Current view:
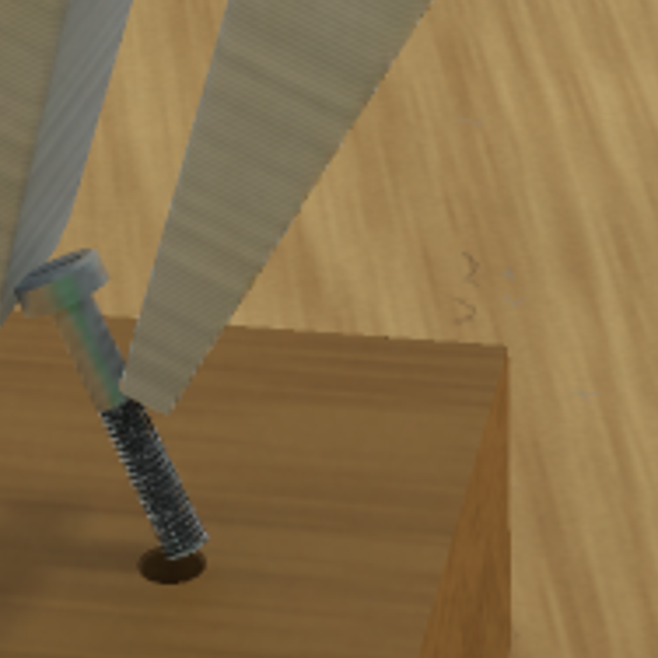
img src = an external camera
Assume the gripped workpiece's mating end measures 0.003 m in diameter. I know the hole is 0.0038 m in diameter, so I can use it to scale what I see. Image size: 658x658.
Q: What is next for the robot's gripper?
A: Swing the gripped workpiece's back end 21.7 degrees right and 18.3 degrees to the near side, pivoting on its lower end. Move the gripped workpiece 1.1 mm left. Then push it straight in.
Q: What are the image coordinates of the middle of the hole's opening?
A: (171, 564)
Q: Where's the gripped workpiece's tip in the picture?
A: (188, 549)
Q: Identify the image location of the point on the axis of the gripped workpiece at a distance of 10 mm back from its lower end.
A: (119, 405)
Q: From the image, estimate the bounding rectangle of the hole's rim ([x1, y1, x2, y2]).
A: [141, 547, 202, 581]
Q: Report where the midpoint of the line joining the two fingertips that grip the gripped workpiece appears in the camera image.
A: (89, 317)
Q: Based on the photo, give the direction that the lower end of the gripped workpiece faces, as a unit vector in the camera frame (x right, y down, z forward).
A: [0.42, 0.90, 0.13]
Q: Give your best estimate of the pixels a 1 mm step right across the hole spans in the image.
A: 16.3
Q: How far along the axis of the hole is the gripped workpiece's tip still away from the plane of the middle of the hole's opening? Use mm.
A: 0.8 mm
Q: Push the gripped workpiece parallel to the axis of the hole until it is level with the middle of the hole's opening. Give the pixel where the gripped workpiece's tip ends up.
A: (188, 559)
